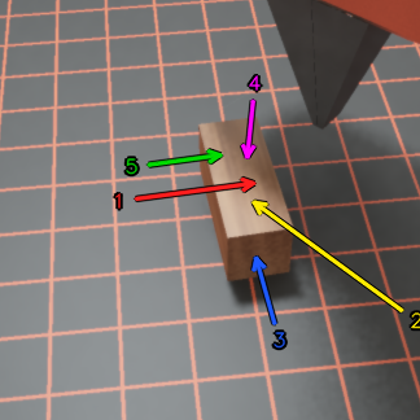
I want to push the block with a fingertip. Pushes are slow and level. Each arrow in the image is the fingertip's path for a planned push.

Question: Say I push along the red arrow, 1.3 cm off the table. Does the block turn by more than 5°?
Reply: Yes
